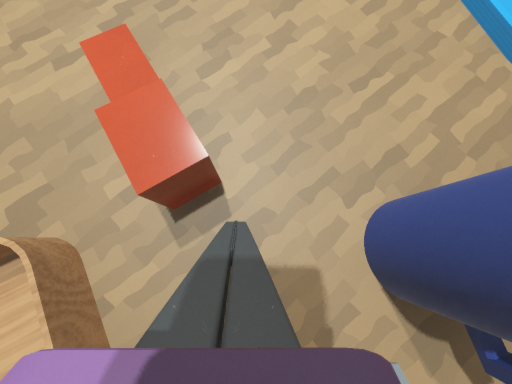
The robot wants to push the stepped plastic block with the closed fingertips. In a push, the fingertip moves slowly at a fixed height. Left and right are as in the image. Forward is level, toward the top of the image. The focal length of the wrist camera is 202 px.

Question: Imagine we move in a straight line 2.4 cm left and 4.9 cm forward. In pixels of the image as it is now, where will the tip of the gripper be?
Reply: (204, 156)

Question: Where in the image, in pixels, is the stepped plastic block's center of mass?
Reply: (154, 125)

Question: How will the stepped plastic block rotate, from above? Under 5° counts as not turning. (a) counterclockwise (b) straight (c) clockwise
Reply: a
